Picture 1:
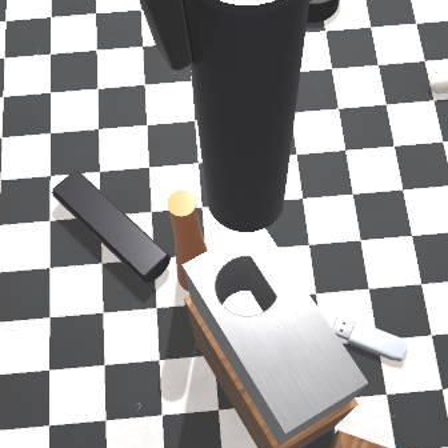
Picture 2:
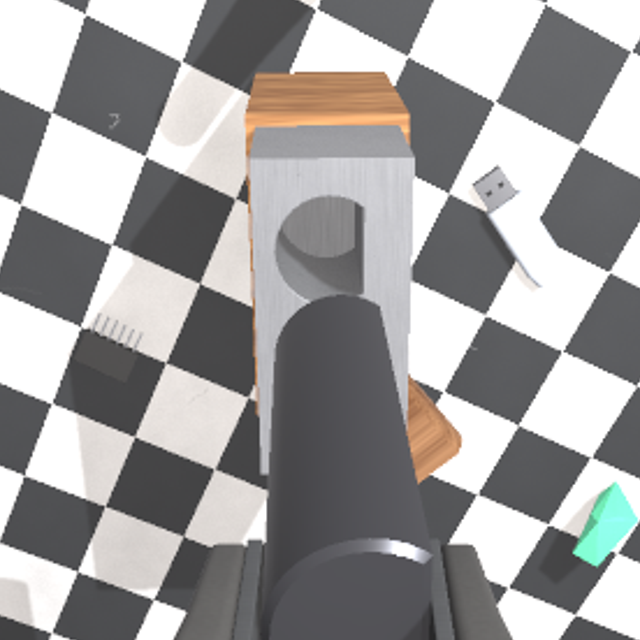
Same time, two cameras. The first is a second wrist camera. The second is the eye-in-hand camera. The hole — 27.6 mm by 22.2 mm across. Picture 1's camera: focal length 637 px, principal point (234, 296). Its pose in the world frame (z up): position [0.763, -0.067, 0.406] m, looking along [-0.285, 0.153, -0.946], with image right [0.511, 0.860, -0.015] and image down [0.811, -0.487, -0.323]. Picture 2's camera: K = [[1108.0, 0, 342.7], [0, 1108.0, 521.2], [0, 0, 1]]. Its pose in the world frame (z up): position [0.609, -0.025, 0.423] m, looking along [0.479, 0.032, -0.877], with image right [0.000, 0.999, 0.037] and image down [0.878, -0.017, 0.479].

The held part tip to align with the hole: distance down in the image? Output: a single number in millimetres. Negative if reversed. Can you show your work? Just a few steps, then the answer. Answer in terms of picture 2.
Tip at (340, 357), hole at (329, 252)
Gap along the axis ≈ 79.7 mm
Pushed straight in, it lands at (329, 247)
Its miss has a component of 4.6 px up in the image
Scale that way ≈ 3.94 px/mm
Offset = 4.6 / 3.94 = 1.2 mm
Final answer: +1.2
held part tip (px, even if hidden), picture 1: (246, 197)
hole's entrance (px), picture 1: (247, 285)
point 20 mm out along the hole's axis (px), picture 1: (247, 268)
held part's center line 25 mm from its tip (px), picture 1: (246, 155)
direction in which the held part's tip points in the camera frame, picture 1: [0.01, 0.32, 0.95]
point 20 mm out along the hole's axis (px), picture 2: (331, 274)
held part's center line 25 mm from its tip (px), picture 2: (346, 409)
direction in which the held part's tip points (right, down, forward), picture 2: [-0.04, -0.48, 0.88]
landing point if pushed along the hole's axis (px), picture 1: (245, 283)

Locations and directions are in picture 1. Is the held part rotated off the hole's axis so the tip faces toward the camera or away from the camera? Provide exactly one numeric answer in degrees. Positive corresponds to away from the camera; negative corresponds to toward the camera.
0
